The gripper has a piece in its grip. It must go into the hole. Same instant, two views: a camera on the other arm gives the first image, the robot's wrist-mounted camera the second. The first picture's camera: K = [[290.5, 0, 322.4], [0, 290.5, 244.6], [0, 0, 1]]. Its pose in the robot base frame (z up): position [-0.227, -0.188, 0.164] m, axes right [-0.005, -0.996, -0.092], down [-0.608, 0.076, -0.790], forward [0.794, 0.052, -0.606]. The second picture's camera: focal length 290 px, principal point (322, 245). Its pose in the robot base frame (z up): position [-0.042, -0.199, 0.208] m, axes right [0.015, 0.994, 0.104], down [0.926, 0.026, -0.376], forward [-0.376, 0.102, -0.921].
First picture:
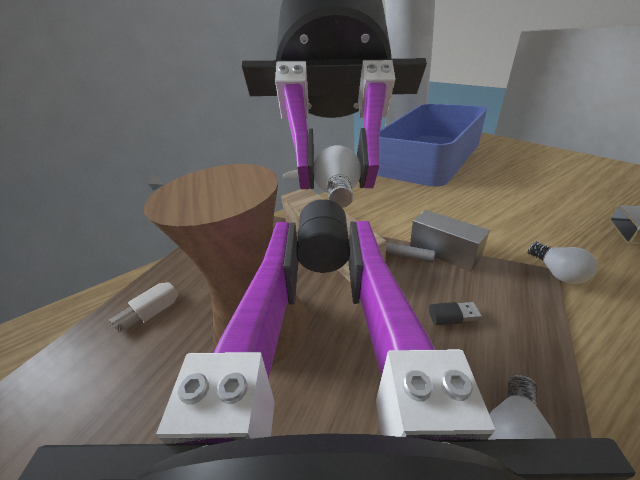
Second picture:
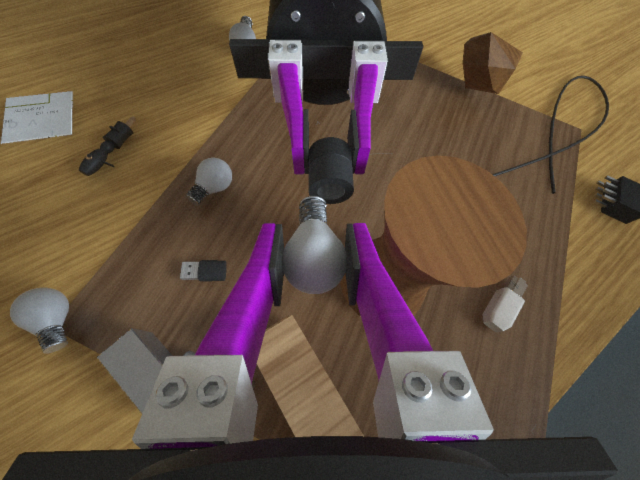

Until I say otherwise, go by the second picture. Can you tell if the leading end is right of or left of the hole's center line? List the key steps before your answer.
Leading end at (312, 203), hole at (331, 192)
Gap along the axis ≈ 9.7 mm
Pushed straight in, it lands at (312, 185)
Its miss has a component of 18.7 px left
Scale that way ≈ 2.18 px/mm
Offset = 18.7 / 2.18 = 8.6 mm
=> left
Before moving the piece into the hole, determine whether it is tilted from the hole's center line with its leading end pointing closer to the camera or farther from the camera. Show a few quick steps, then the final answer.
If it were straight, the piece would be seen about 57° from end-on
It's seen about 56° from end-on
Its back end leans 57 - 56 = 1° closer to the camera, so its leading end points farther from the camera
=> farther
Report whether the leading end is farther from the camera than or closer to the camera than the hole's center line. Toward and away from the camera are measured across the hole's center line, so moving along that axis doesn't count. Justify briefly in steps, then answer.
The second picture: leading end at (312, 203), hole at (331, 192)
The first picture: leading end at (341, 198), hole at (322, 219)
Let g be the gap along the axis, d the offset away from the second picture's camera, and s the offset to the right in the second picture
s ≈ -8.5 mm
In the second picture it looks 4.6 mm out along the axis: 0.82 g + 0.57 d + 0.02 s = 4.6
In the first picture it looks 9.9 mm out along the axis: 0.57 g - 0.82 d + 0.03 s = 9.9
Solving: g = 9.7 mm, d = -5.6 mm
=> closer
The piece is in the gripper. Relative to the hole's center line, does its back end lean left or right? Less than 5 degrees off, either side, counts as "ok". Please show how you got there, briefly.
Leading end at (312, 203)
30 mm back along its center line: (314, 267)
If it were straight, that would be at (312, 268)
The difference has a component of 2.1 px right
At about 2.56 px/mm, that's 2.1 / 2.56 = 0.8 mm
Its back end leans asin(0.8 / 30) = 2° that way, so its leading end points left
=> ok
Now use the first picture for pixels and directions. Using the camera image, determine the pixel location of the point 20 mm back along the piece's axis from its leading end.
(337, 177)
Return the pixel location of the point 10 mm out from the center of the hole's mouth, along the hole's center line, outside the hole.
(322, 207)
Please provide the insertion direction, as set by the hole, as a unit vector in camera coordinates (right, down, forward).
[0.01, 0.64, -0.77]
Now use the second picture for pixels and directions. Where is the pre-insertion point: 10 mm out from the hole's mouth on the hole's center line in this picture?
(331, 210)
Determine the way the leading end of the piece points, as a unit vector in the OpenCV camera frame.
[-0.05, -0.90, 0.44]
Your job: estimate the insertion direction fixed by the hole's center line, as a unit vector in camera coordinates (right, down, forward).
[-0.02, -0.91, 0.41]
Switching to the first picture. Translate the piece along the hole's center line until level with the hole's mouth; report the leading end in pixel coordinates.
(342, 209)
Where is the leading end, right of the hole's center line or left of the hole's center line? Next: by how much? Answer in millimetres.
9.0 mm right
